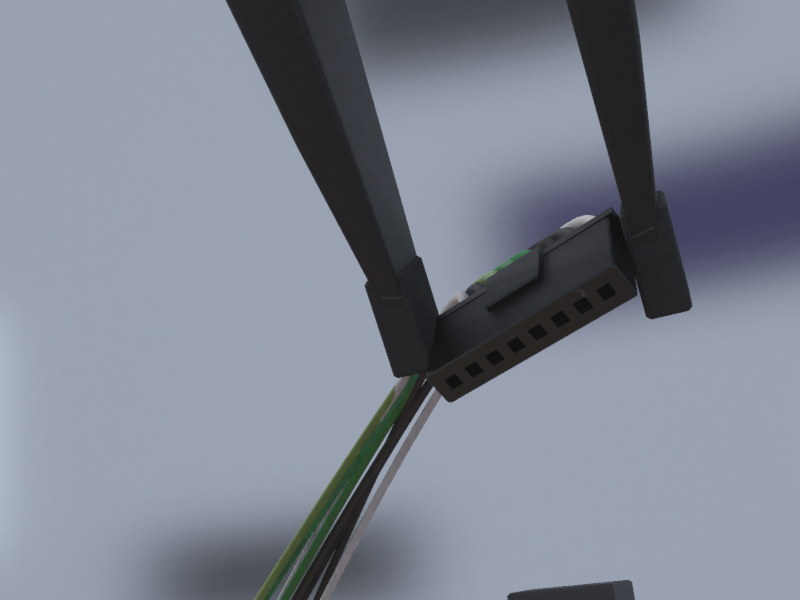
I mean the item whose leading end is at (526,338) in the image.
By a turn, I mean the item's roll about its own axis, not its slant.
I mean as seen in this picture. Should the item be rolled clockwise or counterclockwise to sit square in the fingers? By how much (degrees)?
clockwise, 19°
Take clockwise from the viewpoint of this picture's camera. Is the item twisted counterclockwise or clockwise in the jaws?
counterclockwise
